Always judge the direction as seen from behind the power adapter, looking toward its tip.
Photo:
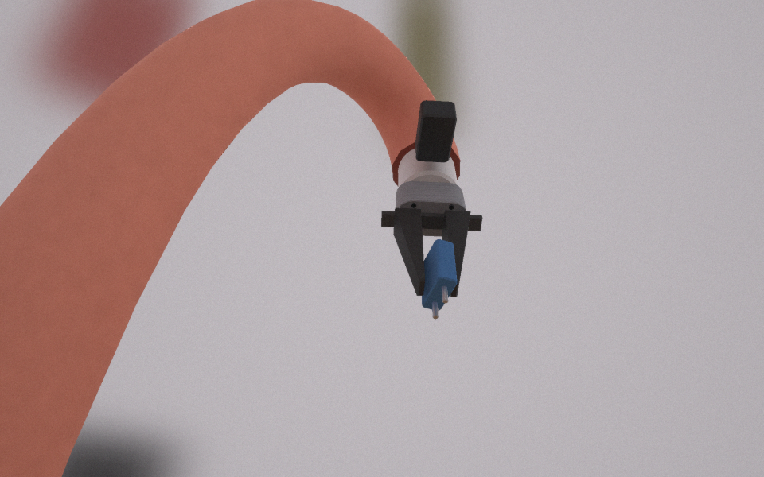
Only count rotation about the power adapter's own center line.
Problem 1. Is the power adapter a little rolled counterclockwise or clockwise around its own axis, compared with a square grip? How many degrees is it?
17° counterclockwise

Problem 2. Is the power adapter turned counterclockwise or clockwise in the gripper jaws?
Counterclockwise
